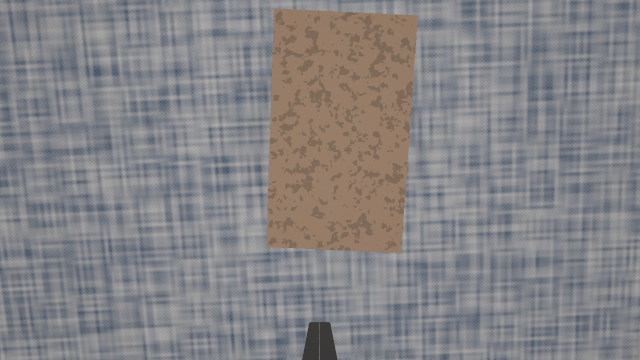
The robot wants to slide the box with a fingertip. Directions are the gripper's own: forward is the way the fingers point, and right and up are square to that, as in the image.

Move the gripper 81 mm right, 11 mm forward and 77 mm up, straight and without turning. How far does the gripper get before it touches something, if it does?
All the way

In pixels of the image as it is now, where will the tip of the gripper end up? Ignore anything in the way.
(520, 143)

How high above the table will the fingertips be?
28 mm

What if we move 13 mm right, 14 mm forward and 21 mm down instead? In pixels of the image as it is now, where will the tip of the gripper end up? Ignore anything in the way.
(346, 342)
